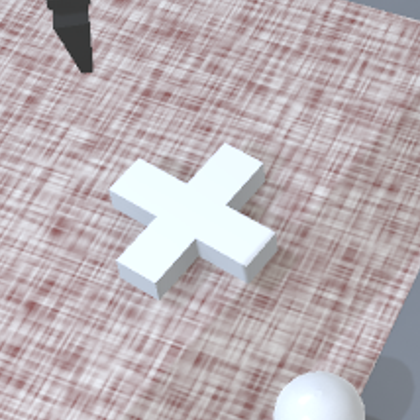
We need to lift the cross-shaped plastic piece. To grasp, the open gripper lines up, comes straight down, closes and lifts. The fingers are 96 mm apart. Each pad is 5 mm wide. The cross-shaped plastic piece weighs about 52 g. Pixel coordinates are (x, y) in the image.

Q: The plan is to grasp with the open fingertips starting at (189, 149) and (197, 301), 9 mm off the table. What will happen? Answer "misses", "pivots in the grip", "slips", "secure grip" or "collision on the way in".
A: secure grip
